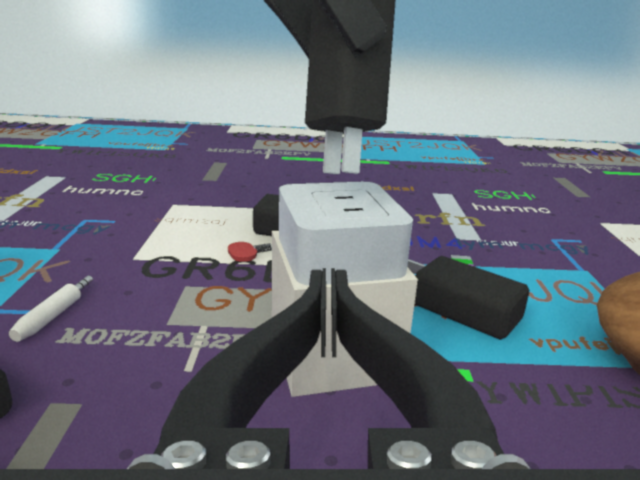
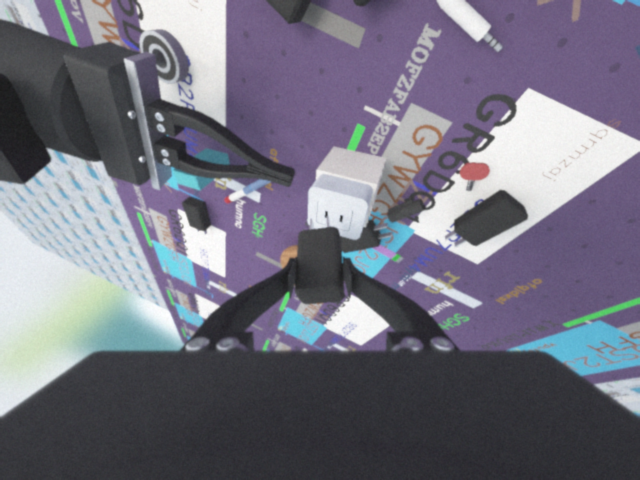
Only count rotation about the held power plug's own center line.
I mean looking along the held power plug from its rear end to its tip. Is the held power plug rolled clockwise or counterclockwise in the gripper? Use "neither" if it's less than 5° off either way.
counterclockwise
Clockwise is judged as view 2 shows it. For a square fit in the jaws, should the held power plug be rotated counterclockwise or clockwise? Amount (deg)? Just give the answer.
clockwise, 12.3°
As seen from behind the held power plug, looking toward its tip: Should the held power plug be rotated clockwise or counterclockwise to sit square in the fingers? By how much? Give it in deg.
clockwise, 12.3°
